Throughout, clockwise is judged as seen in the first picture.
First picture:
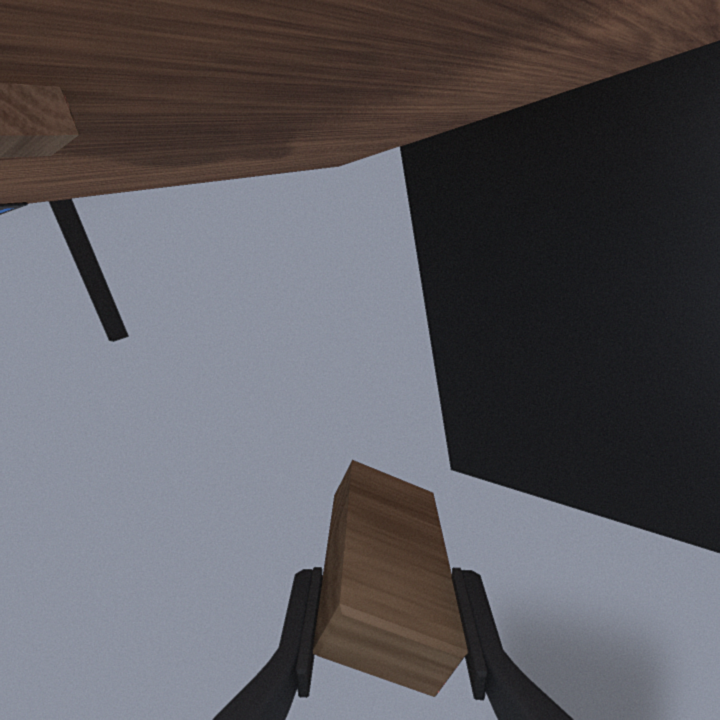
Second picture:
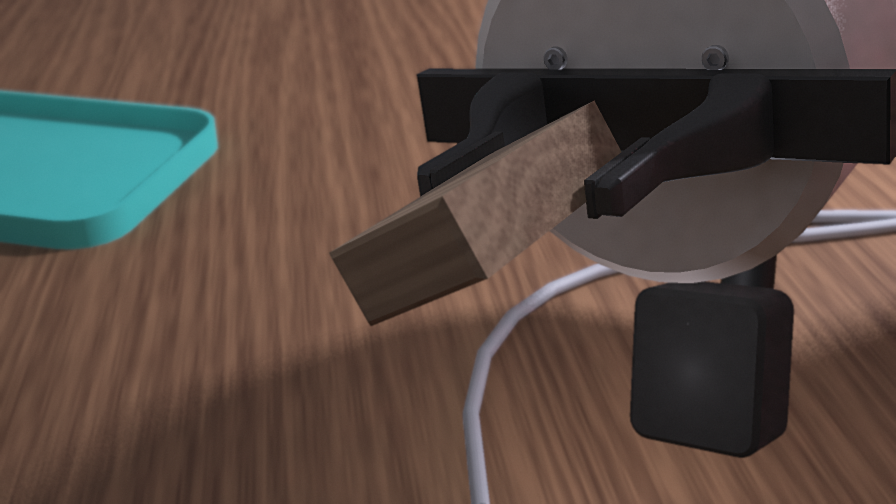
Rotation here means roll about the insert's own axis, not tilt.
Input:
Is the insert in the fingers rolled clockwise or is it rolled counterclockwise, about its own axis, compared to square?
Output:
clockwise

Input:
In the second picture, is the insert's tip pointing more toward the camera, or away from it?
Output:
toward
